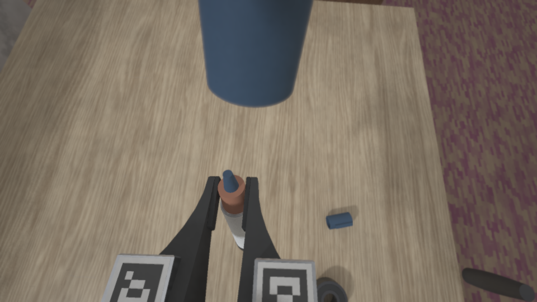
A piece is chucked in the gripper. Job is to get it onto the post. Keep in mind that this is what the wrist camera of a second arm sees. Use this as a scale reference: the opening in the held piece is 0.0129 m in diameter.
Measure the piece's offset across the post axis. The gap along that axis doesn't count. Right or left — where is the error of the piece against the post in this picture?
Right
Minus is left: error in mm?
10.5 mm
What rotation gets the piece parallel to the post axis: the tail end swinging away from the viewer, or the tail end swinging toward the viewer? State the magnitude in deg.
1° toward
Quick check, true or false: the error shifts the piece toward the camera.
True
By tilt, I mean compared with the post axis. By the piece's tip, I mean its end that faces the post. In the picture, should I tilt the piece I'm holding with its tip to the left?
No
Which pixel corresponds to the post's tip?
[227, 173]
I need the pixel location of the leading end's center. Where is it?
[251, 82]
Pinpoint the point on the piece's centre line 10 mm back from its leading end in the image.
[254, 26]
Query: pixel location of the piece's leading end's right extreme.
[291, 81]
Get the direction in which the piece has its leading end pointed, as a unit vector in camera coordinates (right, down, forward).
[-0.11, 0.67, 0.73]
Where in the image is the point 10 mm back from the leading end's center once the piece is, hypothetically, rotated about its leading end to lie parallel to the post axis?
[245, 27]
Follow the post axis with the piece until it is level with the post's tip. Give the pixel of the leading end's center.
[261, 187]
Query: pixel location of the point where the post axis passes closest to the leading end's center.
[195, 69]
